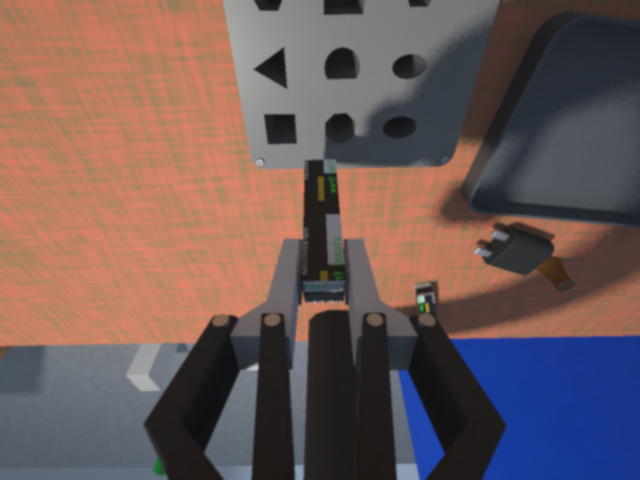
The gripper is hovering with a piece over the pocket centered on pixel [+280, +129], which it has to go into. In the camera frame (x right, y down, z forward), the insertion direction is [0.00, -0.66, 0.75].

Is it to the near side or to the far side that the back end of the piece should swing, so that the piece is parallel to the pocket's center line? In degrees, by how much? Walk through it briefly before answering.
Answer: If it were straight, the piece would be seen about 29° from end-on
It's seen about 38° from end-on
Its back end leans 38 - 29 = 9° to the far side, so its tip points to the near side
Final answer: near side, 9 degrees
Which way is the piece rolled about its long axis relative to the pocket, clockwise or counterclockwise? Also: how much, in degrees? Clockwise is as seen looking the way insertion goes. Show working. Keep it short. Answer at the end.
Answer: Across its tip, its midline runs from (306, 171) to (333, 170)
Matched to the pocket, that would run from (306, 171) to (333, 170)
So it's rolled about 0°
Final answer: 0 degrees
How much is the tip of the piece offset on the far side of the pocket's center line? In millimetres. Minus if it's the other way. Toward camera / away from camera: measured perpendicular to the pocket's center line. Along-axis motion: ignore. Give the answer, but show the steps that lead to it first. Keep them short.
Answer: Tip at (320, 171), pocket at (280, 129)
Gap along the axis ≈ 22.7 mm
Pushed straight in, it lands at (319, 153)
Its miss has a component of 18.0 px to the far side
Scale that way ≈ 1.6 px/mm
Offset = 18.0 / 1.6 = 11.2 mm
Final answer: 11.2
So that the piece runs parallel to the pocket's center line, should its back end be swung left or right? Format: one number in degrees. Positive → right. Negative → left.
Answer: -2
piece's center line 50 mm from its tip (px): (322, 240)
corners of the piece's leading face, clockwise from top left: (306, 160), (333, 159), (333, 181), (307, 181)
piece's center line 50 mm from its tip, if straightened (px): (320, 227)
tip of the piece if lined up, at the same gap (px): (276, 146)
